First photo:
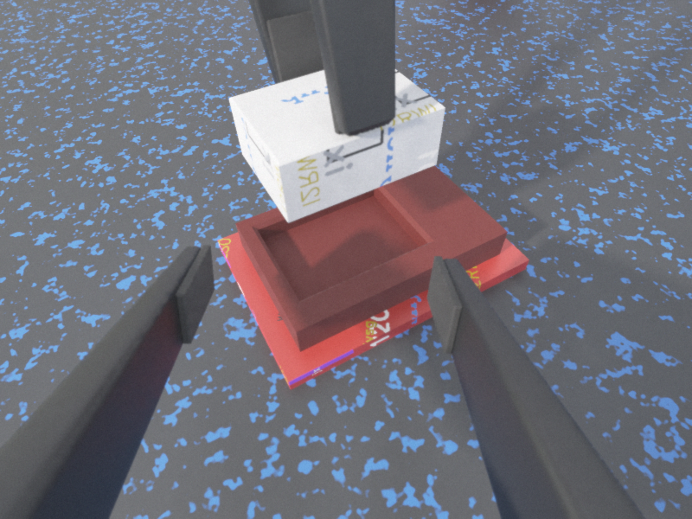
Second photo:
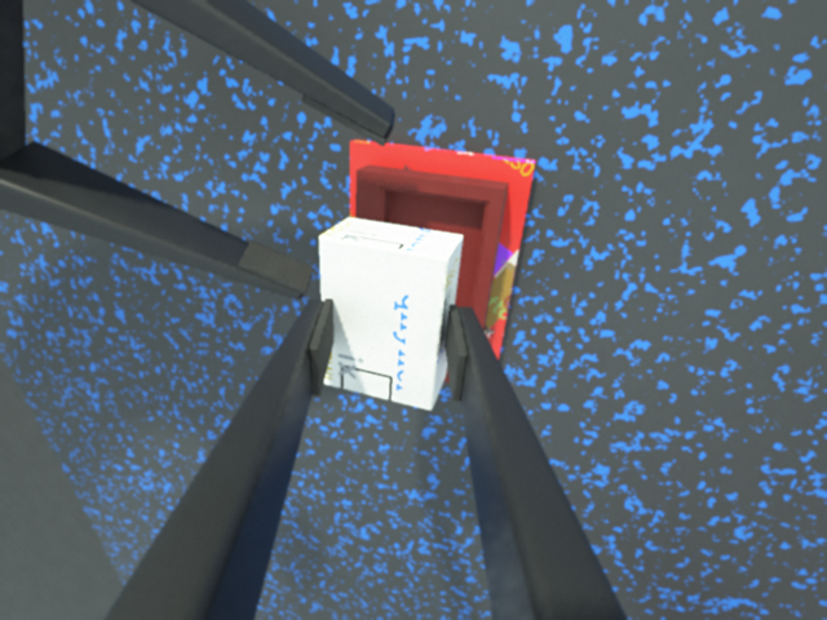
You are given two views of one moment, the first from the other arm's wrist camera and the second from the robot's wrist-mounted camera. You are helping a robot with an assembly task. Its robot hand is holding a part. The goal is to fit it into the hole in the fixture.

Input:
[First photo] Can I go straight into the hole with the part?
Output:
Yes. It's lined up and straight, so guide it straight in.
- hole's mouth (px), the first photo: (340, 233)
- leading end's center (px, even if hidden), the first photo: (337, 160)
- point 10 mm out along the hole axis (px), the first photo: (340, 216)
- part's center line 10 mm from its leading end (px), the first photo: (336, 136)
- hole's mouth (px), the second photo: (427, 264)
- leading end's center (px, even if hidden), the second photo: (400, 299)
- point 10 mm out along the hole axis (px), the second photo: (420, 272)
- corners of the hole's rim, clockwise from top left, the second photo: (383, 190), (484, 204), (466, 331), (379, 313)
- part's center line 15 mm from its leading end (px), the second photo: (386, 318)
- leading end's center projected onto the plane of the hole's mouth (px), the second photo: (427, 264)
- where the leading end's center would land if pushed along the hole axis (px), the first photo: (341, 233)
